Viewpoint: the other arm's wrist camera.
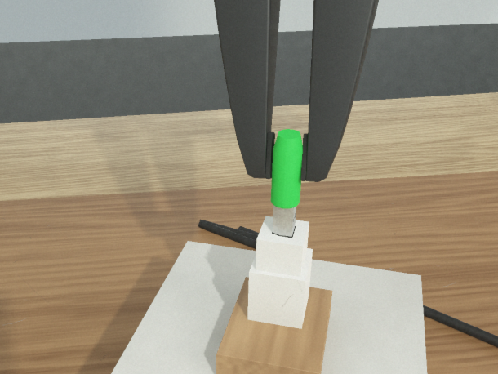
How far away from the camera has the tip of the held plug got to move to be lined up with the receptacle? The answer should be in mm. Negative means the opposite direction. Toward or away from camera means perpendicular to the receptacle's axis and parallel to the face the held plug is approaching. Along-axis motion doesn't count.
0.0

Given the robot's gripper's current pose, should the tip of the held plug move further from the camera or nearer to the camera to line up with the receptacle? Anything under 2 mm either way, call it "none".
none
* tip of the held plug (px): [283, 230]
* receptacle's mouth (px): [283, 230]
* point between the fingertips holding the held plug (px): [286, 179]
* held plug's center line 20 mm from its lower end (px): [286, 181]
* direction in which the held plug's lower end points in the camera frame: [-0.01, 0.90, 0.43]
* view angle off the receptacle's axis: 59 degrees

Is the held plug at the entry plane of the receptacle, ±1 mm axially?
yes
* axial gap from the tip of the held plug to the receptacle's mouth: 0.2 mm
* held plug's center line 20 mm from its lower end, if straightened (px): [286, 181]
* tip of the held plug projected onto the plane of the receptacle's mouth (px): [283, 230]
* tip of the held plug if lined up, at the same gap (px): [283, 230]
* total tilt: 0 degrees
